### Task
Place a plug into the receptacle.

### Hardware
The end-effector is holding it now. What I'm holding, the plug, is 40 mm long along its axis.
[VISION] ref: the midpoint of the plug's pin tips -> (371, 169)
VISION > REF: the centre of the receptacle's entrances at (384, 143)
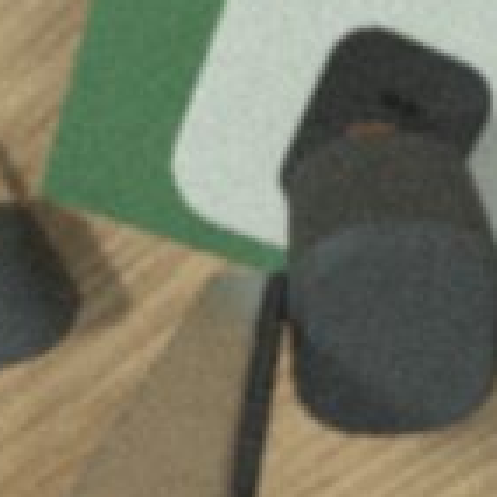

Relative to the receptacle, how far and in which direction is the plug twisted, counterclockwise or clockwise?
It's twisted 24° counterclockwise.
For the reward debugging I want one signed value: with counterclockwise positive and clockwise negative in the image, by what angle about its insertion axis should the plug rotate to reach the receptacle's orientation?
-24°
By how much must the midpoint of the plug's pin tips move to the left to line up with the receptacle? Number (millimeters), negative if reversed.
-2
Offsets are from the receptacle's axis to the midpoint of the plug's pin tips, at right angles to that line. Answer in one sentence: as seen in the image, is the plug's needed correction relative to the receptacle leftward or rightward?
Its needed correction is rightward.
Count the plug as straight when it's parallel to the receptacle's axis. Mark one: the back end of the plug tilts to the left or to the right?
right
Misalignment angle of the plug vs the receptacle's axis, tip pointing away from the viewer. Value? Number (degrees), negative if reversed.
-1
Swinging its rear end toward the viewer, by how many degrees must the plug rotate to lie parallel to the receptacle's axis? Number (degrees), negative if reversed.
+1
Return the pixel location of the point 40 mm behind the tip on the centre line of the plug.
(400, 346)
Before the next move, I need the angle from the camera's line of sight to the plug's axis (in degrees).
27°
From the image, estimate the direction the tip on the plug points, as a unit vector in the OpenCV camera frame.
[-0.09, -0.56, 0.82]
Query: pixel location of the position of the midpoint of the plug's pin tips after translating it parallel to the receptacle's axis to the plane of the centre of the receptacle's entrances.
(370, 148)
